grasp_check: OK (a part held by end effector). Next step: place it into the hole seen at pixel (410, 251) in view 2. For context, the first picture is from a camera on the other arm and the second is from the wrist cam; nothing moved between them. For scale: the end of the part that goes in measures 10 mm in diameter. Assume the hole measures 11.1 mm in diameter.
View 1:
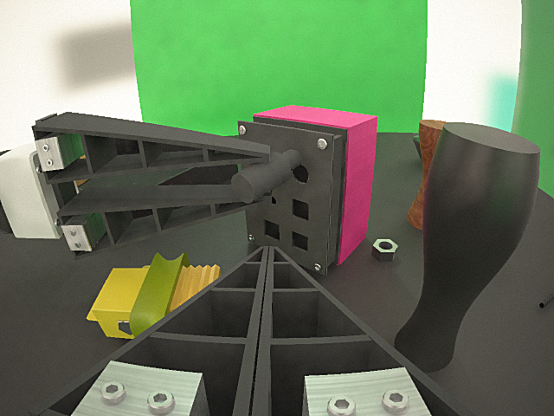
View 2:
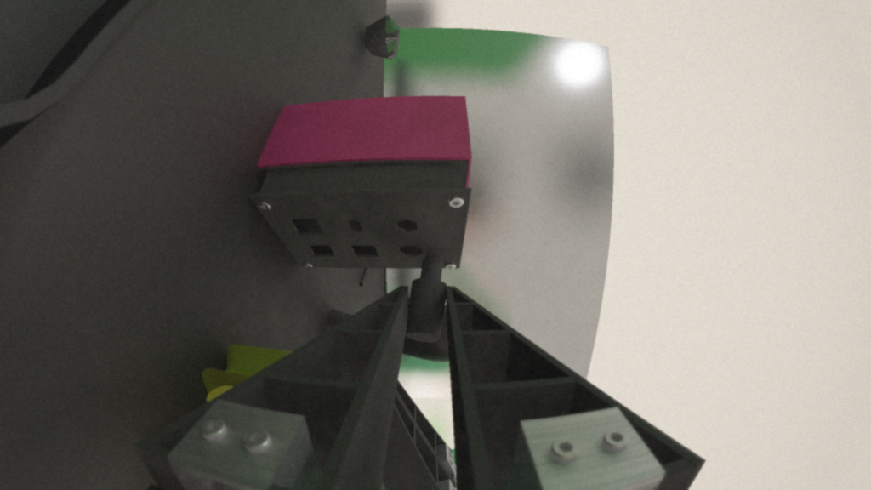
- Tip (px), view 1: (295, 156)
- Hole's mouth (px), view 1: (300, 174)
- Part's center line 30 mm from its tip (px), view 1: (257, 179)
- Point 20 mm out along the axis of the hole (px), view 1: (277, 186)
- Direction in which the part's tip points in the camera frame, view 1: [0.65, -0.47, 0.59]
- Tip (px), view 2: (433, 258)
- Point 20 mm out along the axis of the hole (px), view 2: (408, 289)
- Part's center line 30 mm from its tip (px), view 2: (425, 316)
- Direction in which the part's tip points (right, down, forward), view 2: [0.11, -0.85, 0.52]
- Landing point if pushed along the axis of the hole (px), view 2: (433, 251)
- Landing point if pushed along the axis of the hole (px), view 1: (299, 154)

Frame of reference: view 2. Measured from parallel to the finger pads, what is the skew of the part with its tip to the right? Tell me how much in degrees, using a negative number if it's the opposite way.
7

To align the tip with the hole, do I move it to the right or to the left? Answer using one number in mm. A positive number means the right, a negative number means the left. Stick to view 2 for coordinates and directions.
-11.3

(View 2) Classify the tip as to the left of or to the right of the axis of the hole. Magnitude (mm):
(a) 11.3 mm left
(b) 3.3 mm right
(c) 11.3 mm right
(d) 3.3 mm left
c

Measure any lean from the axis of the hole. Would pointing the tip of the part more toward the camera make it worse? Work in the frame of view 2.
No

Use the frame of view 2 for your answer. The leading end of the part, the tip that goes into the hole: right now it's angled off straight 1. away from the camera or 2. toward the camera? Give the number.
1

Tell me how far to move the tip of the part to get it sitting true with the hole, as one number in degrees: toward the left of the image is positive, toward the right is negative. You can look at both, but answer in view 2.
7°
